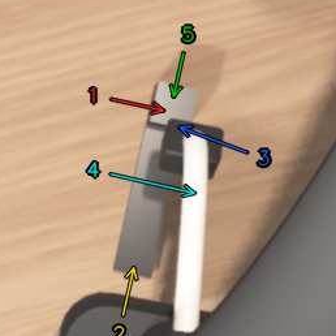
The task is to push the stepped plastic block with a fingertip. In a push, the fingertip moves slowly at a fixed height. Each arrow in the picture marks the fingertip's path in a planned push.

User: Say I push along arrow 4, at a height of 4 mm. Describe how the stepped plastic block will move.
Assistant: It slides, and turns counterclockwise by about 50° (seen from above).
